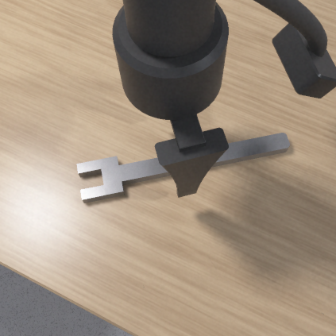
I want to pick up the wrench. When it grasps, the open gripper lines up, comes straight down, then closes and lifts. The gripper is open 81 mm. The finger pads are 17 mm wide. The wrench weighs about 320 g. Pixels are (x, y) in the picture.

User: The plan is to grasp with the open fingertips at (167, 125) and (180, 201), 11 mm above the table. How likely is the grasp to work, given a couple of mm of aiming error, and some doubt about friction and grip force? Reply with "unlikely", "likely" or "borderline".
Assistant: borderline
